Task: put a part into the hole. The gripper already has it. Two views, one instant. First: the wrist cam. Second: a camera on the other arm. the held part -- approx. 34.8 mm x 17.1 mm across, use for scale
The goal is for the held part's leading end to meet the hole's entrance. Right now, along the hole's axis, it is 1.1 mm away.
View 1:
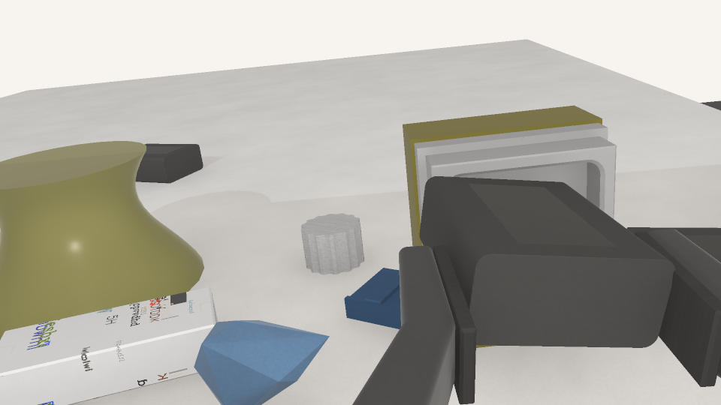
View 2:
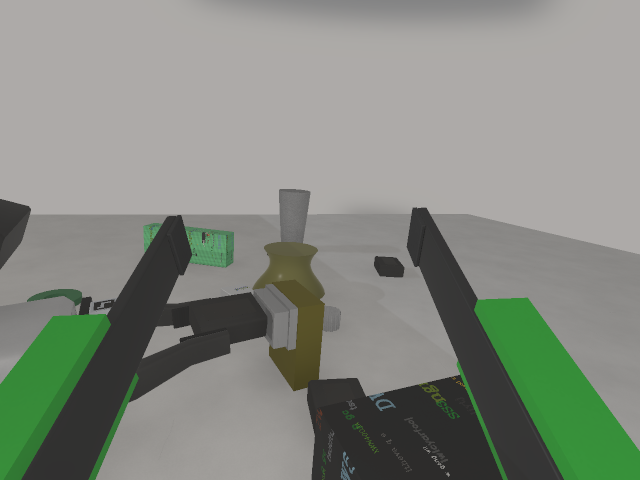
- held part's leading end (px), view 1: (494, 213)
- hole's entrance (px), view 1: (525, 207)
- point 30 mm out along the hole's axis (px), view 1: (570, 259)
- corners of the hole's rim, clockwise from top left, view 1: (446, 178), (602, 161), (600, 235), (451, 251)
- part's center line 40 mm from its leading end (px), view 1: (561, 292)
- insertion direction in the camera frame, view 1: [-0.03, -0.32, 0.95]
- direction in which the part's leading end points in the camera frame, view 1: [-0.09, -0.33, 0.94]
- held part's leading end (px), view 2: (257, 313)
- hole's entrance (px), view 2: (262, 317)
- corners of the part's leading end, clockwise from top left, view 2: (250, 290), (268, 317), (265, 337), (248, 309)
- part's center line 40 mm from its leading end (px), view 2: (200, 324)
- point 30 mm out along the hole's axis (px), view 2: (219, 324)
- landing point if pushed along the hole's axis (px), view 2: (259, 313)
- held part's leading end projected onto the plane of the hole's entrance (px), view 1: (493, 211)
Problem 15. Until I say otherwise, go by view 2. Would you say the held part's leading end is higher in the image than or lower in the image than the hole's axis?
higher
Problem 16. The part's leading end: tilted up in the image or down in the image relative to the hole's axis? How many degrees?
up, 2 degrees
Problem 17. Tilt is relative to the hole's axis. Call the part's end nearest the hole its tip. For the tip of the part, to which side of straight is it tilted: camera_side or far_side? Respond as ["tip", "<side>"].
["tip", "far_side"]
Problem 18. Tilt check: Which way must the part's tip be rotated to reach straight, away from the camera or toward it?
The tip must be rotated 2° toward the camera.
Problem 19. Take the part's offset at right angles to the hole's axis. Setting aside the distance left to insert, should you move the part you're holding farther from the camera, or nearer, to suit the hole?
Nearer
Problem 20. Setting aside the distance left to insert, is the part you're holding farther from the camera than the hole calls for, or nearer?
Farther
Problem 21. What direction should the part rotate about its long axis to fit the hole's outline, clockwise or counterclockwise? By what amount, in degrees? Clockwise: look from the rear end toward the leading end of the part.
counterclockwise, 10 degrees
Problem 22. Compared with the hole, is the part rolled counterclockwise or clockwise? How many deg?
clockwise, 10 degrees
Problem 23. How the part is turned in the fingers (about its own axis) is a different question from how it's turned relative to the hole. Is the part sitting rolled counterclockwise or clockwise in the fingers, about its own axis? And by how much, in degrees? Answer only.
clockwise, 8 degrees
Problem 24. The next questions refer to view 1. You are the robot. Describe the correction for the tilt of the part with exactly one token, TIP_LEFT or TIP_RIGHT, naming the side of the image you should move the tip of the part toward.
TIP_RIGHT
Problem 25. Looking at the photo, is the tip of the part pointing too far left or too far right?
It's pointing too far left.
